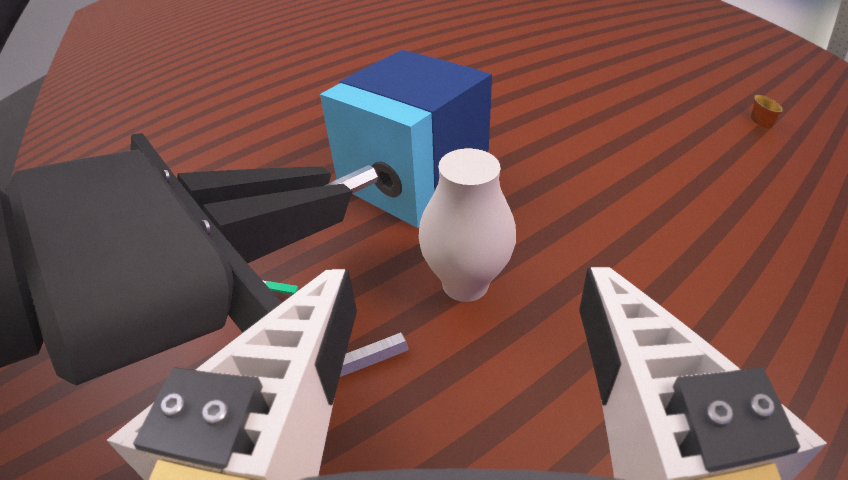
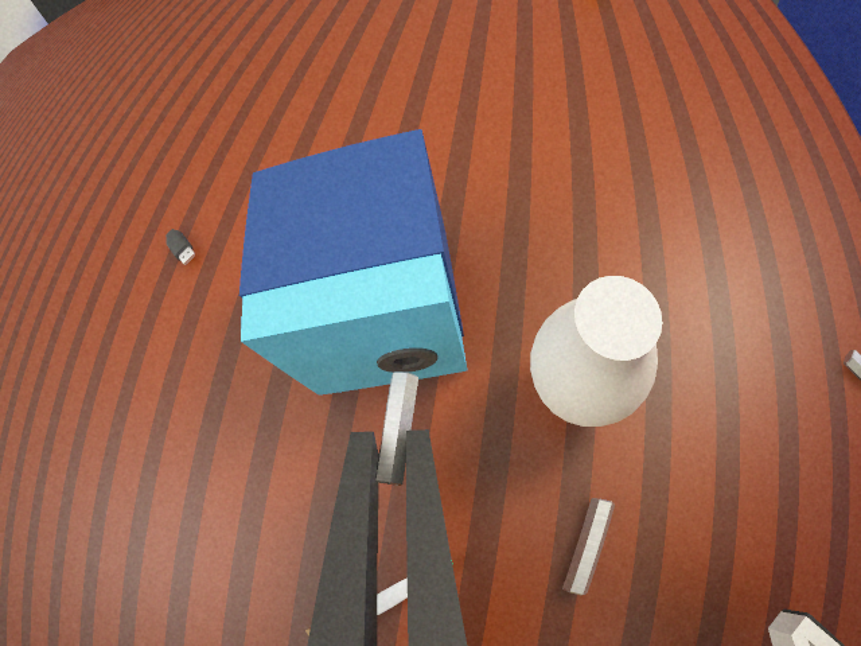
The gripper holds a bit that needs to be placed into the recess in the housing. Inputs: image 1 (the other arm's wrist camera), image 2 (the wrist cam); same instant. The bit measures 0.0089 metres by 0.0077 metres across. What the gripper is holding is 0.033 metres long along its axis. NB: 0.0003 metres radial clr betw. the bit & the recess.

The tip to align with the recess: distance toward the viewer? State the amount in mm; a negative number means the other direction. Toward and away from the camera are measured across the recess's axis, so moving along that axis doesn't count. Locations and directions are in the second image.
-8.9
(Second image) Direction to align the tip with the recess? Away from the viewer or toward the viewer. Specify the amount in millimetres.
8.9 mm away
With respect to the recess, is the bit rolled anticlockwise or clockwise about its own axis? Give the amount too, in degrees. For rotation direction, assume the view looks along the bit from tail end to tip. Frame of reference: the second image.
9.0° anticlockwise
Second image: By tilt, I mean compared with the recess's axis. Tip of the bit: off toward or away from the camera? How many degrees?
Toward, 2.8°
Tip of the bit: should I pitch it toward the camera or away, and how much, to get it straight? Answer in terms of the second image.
Away, 2.8°
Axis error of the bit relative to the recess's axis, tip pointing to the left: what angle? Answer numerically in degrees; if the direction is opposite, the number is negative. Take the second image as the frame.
-15.1
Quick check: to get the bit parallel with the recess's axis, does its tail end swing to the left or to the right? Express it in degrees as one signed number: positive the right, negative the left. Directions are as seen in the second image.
15.1
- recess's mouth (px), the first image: (385, 180)
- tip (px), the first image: (373, 173)
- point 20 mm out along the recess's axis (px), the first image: (356, 202)
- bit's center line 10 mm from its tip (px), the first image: (355, 181)
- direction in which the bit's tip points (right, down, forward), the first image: [0.81, -0.45, 0.39]
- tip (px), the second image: (405, 374)
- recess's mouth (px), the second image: (407, 363)
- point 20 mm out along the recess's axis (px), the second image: (414, 422)
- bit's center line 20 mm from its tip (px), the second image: (395, 439)
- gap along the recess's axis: 6.9 mm
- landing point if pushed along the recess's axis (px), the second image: (402, 353)
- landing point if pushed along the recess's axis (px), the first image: (383, 165)
